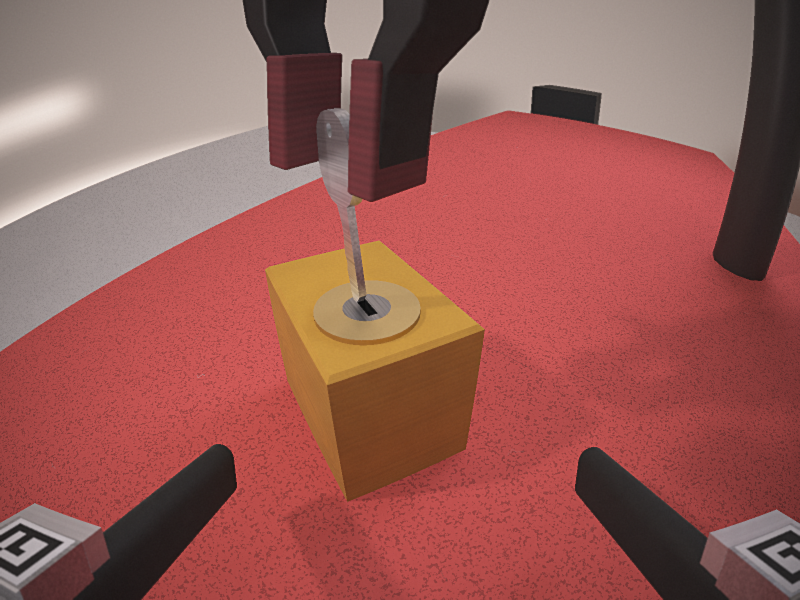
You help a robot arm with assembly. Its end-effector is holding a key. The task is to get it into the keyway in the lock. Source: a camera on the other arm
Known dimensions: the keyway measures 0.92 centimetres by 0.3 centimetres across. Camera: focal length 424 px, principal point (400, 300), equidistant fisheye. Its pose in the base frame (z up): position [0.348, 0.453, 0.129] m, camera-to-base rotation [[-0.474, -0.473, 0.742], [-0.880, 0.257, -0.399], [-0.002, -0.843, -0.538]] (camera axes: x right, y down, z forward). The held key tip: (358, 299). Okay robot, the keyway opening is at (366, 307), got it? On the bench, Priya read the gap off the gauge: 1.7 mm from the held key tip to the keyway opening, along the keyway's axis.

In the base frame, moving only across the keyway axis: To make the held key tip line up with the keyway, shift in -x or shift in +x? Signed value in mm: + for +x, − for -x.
-2.4

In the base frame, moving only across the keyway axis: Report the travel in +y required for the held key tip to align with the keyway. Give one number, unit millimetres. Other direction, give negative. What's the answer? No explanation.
-1.4

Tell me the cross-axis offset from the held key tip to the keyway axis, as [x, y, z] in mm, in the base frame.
[-2.4, -1.4, 0.0]

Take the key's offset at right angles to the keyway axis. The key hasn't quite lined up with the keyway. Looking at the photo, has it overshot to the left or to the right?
It has overshot to the left.

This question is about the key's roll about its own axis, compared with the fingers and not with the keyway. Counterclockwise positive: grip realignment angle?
+21°

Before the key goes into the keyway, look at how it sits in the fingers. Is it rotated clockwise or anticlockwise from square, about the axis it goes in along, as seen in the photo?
It's rotated clockwise from square.

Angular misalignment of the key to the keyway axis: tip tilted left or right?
right

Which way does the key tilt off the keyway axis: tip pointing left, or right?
right

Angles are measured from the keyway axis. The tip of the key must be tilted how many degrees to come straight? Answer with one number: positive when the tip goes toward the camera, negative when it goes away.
-4°

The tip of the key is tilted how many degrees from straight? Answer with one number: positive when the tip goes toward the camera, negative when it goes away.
+4°

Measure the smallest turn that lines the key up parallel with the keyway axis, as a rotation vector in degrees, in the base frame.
[3, -5, 0]

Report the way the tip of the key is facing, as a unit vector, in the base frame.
[-0.09, -0.05, -0.99]

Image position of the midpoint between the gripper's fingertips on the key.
(343, 172)

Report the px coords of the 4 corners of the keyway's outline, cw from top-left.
(355, 301), (364, 298), (378, 313), (368, 316)

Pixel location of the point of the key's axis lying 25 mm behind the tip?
(347, 219)

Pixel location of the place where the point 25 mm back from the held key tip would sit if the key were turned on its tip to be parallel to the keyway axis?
(354, 221)

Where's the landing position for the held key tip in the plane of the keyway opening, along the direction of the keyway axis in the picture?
(358, 304)
